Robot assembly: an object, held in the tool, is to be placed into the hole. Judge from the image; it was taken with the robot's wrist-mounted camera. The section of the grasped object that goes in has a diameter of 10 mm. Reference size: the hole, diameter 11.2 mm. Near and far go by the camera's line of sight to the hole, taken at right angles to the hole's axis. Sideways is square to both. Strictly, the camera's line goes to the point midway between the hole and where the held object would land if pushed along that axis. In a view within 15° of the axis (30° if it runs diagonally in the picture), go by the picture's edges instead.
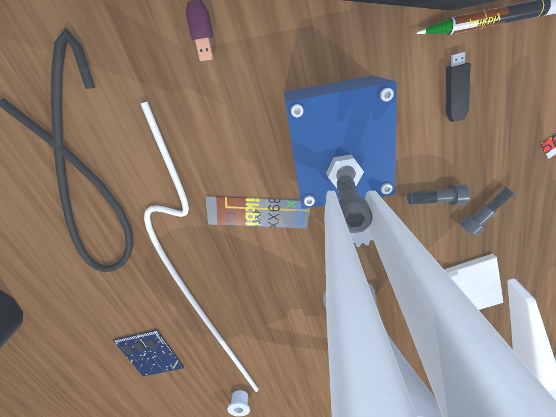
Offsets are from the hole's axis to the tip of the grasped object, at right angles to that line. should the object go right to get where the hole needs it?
yes
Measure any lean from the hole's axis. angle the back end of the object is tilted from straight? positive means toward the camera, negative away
+3.2°
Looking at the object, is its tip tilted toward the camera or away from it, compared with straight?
away
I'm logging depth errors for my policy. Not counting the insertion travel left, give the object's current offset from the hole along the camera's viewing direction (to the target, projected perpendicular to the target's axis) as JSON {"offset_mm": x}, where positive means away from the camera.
{"offset_mm": 1.3}
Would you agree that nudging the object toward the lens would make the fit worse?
No
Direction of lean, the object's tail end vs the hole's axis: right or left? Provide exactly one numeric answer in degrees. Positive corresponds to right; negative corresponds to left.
-4.9
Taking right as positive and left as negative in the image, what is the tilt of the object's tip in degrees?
4.9°
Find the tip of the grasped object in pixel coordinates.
[345, 183]
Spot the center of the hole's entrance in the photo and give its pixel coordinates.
[345, 174]
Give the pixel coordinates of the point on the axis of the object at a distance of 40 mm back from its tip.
[354, 217]
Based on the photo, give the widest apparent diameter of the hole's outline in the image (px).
20 px
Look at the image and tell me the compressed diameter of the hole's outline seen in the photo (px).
17 px
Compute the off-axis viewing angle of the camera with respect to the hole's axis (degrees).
24.9°
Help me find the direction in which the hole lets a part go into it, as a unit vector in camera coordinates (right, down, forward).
[0.00, -0.47, 0.88]
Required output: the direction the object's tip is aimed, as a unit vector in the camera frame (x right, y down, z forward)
[0.10, -0.47, 0.88]
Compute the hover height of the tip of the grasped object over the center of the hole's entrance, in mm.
6.7 mm
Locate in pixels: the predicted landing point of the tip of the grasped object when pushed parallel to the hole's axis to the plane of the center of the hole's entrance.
[342, 178]
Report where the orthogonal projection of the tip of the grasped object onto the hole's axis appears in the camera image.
[348, 179]
